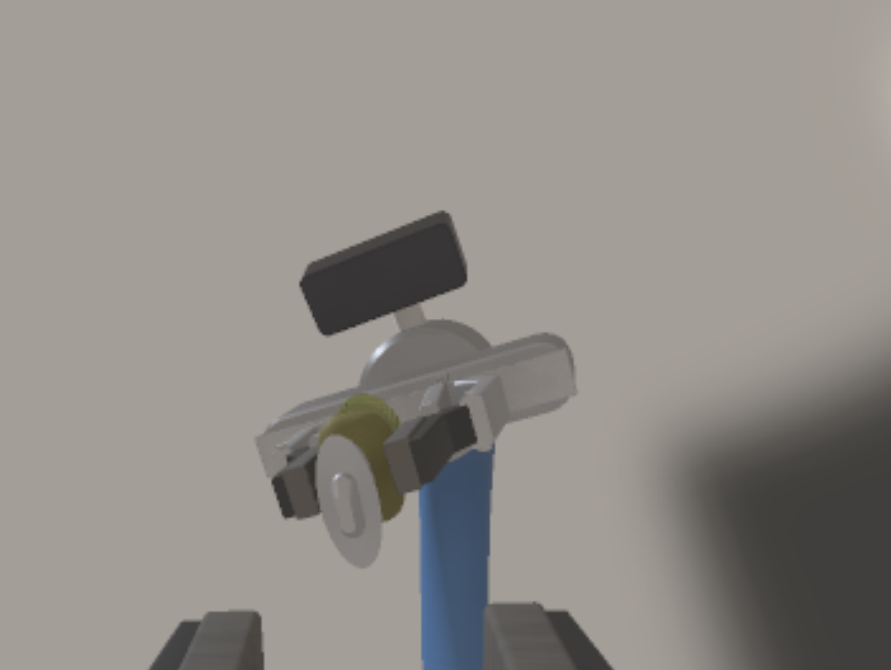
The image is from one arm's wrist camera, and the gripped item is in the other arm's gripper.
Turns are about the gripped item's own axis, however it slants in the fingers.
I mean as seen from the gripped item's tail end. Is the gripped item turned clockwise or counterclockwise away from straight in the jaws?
counterclockwise
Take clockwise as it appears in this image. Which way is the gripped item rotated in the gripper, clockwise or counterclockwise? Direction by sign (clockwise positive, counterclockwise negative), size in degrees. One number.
8.1
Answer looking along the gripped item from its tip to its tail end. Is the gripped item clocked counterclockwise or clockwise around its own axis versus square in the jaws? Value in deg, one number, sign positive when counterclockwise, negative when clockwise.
-8.1
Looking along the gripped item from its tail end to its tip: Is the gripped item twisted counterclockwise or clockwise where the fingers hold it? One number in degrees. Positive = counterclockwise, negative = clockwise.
8.1
